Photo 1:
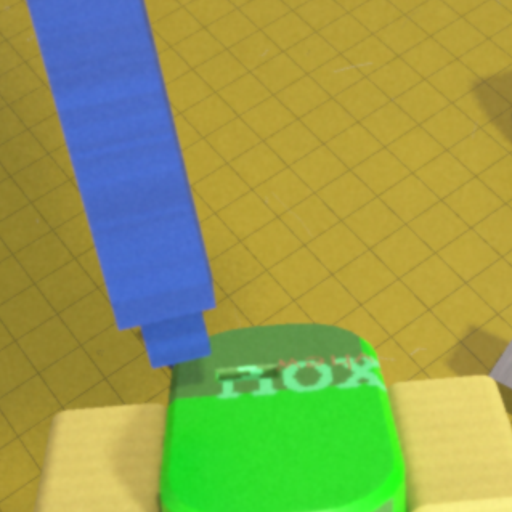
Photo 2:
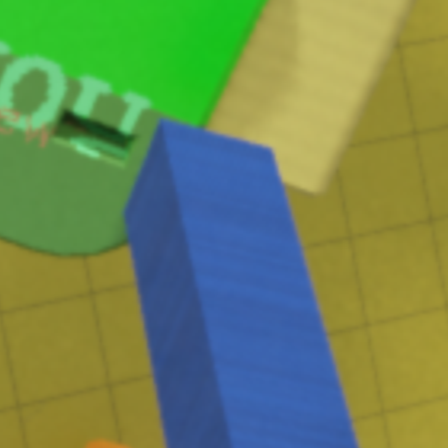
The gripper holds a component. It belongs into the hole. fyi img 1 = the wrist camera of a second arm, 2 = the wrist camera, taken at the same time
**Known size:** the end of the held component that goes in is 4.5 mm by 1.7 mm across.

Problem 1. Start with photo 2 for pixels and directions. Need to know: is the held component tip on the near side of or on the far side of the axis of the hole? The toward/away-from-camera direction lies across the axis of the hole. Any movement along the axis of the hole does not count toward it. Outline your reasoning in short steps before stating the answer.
Photo 2: tip at (188, 139), hole at (94, 137)
Photo 1: tip at (181, 357), hole at (247, 373)
Let g be the gap along the axis, d the offset away from photo 2's camera, and s the offset to the right in photo 2
s ≈ 5.7 mm
In photo 2 it looks -0.4 mm out along the axis: 0.45 g + 0.89 d - 0.04 s = -0.4
In photo 1 it looks 1.7 mm out along the axis: 0.89 g + 0.43 d - 0.14 s = 1.7
Solving: g = 3.8 mm, d = -2.1 mm
Answer: Near side

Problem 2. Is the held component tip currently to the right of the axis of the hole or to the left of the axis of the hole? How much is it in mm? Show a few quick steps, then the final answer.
Tip at (188, 139), hole at (94, 137)
Gap along the axis ≈ 3.8 mm
Pushed straight in, it lands at (189, 112)
Its miss has a component of 93.3 px right
Scale that way ≈ 16.28 px/mm
Offset = 93.3 / 16.28 = 5.7 mm
Answer: Right, 5.7 mm

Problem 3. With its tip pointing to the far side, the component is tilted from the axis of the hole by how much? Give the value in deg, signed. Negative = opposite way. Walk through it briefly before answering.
If it were straight, the component would be seen about 27° from end-on
It's seen about 31° from end-on
Its back end leans 31 - 27 = 4° to the far side, so its tip points to the near side
Answer: -4

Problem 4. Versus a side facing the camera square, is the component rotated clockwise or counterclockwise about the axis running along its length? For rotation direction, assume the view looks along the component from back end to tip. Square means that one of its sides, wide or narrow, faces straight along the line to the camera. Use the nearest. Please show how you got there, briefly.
Across its tip, its midline runs from (153, 131) to (223, 148)
Square to the camera, that would run from (152, 148) to (224, 131)
So it's rolled about 31° clockwise
Answer: Clockwise

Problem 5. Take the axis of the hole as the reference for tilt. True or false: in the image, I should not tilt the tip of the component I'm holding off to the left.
True
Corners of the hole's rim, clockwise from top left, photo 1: (217, 370), (276, 365), (277, 376), (217, 381)
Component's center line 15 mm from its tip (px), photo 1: (132, 169)
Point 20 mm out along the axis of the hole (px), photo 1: (227, 130)
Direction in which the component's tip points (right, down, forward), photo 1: [0.18, 0.92, 0.34]
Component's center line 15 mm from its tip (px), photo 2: (220, 276)
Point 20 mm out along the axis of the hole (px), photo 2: (78, 300)
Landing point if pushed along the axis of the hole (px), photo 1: (186, 402)
